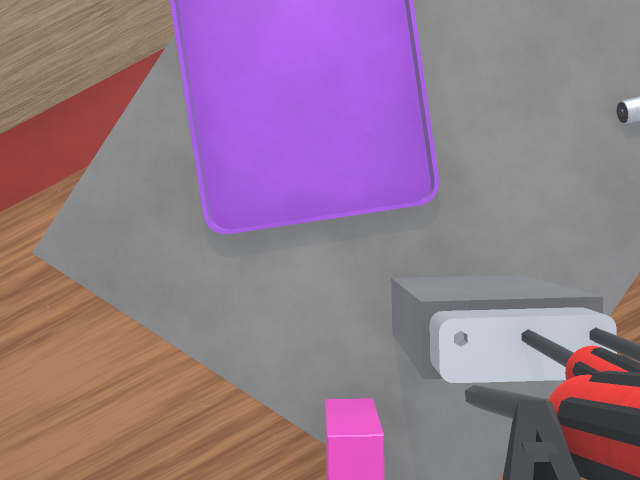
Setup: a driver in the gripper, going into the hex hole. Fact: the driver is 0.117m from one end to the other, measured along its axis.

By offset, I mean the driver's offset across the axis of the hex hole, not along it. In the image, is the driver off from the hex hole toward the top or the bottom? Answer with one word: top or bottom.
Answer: top
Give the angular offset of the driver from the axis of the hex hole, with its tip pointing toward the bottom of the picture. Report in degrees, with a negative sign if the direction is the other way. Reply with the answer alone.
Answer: 12
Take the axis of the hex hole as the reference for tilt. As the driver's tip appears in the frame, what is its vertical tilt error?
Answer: Tip tilted down
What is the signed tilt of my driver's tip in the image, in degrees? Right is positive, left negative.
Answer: -3°
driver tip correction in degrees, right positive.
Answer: 3
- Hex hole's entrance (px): (460, 338)
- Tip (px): (473, 395)
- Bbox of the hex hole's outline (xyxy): [453, 331, 467, 346]
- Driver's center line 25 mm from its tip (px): (506, 403)
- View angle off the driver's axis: 17°
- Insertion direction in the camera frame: [-0.01, -0.03, 1.00]
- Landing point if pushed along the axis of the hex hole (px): (421, 337)
